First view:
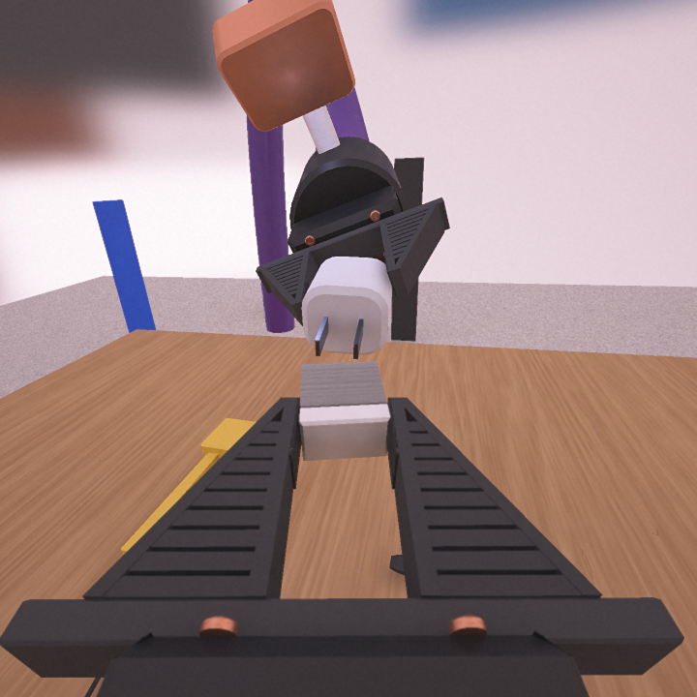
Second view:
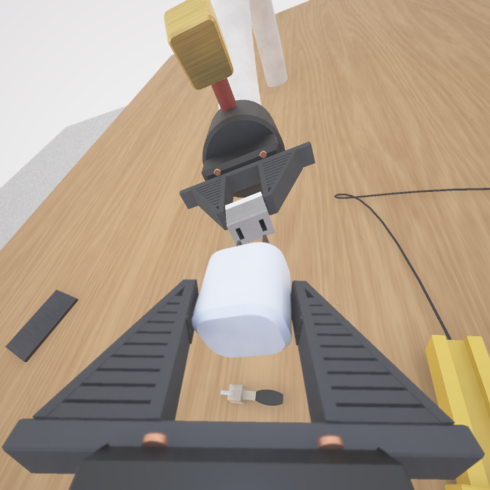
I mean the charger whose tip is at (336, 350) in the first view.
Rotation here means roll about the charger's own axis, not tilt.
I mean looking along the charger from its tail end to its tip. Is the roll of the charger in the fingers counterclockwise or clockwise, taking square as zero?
counterclockwise
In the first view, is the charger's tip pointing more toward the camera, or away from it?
toward
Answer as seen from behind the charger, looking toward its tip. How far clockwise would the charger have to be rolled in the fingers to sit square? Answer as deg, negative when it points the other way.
21
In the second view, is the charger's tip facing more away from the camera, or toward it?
away
